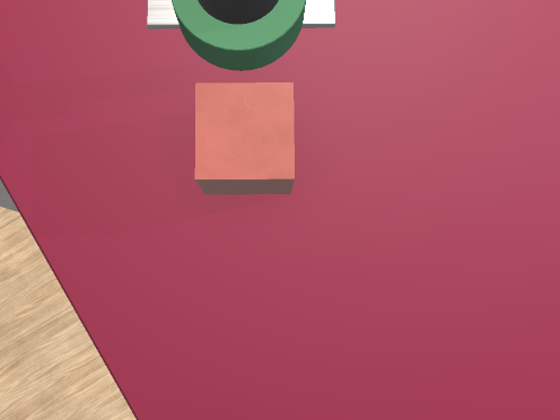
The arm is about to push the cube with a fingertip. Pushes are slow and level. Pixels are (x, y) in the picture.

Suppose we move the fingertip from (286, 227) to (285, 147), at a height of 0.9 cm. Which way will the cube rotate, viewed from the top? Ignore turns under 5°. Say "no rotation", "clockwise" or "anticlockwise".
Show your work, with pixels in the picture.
In the picture, it goes mostly up.
The center of mass is at (246, 142). Projected to the push's height, it's at (247, 149).
The push's line passes right of the center of mass.
Pushing up, right of the center of mass, turns it counterclockwise.
Answer: anticlockwise
